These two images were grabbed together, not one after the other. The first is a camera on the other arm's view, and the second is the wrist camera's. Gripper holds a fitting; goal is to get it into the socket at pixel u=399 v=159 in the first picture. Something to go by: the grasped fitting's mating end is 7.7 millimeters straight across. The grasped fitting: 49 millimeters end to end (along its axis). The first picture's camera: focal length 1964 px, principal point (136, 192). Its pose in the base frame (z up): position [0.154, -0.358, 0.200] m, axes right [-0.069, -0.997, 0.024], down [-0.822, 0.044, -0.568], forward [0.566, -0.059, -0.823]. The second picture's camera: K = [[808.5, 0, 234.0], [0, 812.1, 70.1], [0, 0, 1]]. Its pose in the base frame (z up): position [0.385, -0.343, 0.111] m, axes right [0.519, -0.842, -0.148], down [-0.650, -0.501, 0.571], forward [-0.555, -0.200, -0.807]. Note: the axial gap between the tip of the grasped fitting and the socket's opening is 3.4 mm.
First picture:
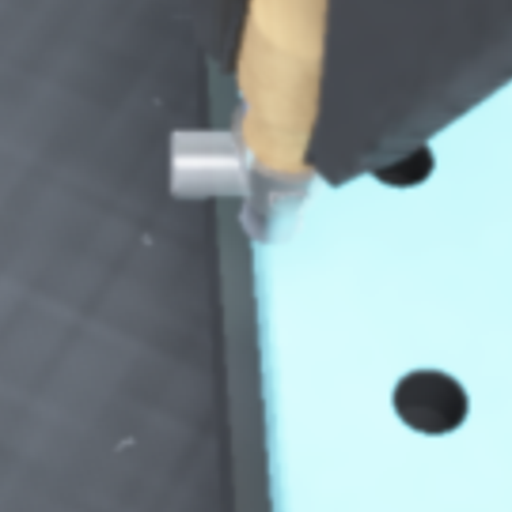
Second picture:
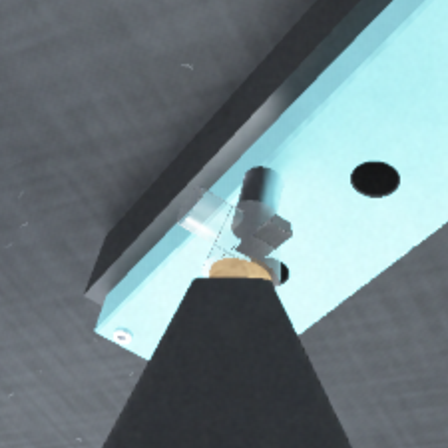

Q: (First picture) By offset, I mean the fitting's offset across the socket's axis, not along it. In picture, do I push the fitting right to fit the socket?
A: Yes
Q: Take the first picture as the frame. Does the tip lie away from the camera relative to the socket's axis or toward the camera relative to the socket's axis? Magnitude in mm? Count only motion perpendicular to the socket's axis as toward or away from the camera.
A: Toward, 15.4 mm
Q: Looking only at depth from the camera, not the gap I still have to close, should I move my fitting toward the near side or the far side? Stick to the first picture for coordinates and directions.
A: Toward the far side.
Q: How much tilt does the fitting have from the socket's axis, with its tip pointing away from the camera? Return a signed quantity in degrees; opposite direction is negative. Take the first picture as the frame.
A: 6.5
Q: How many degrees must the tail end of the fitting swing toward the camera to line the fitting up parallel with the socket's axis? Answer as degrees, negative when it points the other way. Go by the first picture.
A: -6.5
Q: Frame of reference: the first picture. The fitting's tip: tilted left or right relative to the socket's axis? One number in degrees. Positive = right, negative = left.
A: -1.9
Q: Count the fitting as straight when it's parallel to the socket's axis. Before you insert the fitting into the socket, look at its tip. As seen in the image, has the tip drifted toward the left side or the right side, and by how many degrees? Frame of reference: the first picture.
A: The left side, 1.9 degrees
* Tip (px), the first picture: (272, 219)
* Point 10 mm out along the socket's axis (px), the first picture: (409, 113)
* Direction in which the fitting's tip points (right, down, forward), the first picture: [-0.03, 0.47, 0.88]
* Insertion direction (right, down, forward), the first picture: [-0.02, 0.57, 0.82]
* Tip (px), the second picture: (264, 179)
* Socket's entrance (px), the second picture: (375, 179)
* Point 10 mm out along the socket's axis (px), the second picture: (374, 217)
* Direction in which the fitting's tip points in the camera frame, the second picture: [0.21, -0.64, 0.74]
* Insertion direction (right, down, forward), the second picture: [0.15, -0.57, 0.81]
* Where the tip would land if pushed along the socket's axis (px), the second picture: (266, 167)
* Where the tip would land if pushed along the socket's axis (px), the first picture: (269, 234)
